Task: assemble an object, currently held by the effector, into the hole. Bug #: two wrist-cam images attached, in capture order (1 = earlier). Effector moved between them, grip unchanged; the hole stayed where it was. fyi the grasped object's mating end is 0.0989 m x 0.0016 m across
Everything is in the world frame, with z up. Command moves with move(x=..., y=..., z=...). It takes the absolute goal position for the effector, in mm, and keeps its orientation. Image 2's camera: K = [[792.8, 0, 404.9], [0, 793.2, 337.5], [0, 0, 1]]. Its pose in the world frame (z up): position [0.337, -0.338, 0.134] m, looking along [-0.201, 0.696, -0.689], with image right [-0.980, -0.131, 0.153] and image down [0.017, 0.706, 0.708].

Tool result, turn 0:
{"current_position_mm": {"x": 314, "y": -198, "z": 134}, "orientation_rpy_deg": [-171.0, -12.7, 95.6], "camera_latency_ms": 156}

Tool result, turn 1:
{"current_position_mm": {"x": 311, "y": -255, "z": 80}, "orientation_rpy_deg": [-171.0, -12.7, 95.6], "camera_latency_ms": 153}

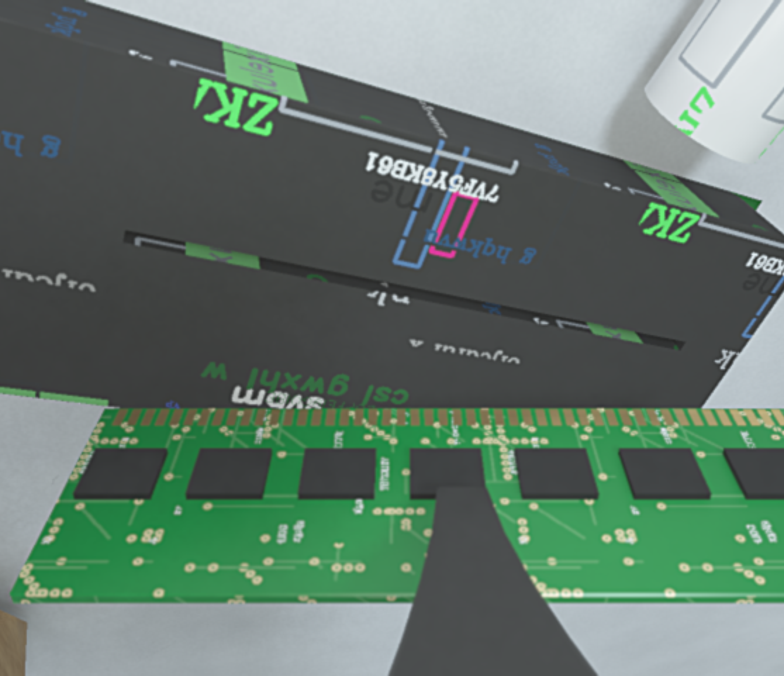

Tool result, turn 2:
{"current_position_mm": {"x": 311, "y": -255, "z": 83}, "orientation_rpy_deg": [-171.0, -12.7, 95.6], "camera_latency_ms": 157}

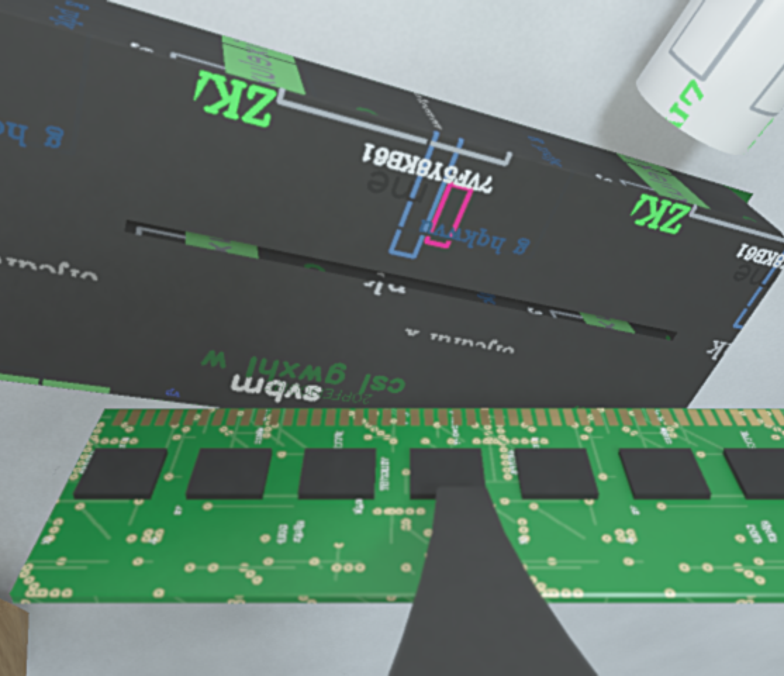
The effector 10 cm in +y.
move(x=311, y=-155, z=83)
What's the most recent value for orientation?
[-171.0, -12.7, 95.6]
